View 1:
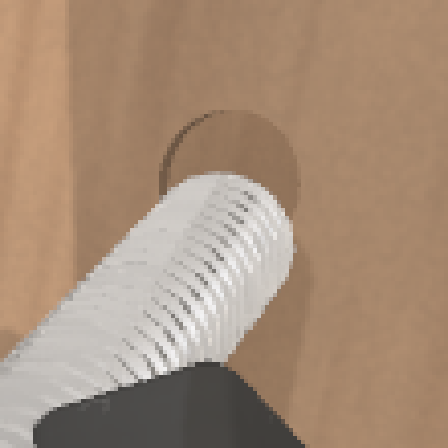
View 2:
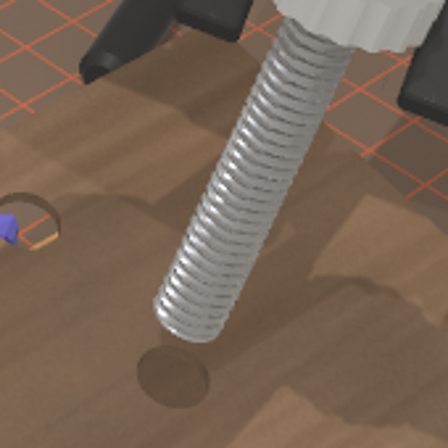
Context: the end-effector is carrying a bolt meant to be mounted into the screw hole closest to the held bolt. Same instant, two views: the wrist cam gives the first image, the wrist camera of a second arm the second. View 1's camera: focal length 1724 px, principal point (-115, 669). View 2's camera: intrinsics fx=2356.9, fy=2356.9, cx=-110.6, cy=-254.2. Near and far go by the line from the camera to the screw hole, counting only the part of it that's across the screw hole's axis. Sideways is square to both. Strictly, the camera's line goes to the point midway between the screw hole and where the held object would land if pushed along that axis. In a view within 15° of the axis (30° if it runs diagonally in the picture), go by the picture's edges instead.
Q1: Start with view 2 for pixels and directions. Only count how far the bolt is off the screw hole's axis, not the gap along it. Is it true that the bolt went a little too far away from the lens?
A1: Yes

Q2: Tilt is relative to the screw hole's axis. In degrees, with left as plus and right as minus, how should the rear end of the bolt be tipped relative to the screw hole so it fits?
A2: +5°

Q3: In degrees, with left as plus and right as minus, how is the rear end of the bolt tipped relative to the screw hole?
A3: -5°

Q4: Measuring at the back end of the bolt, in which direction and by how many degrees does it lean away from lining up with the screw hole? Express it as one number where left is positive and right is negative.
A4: -5°

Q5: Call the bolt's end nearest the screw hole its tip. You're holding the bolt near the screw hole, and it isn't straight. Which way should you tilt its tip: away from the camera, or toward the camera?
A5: away
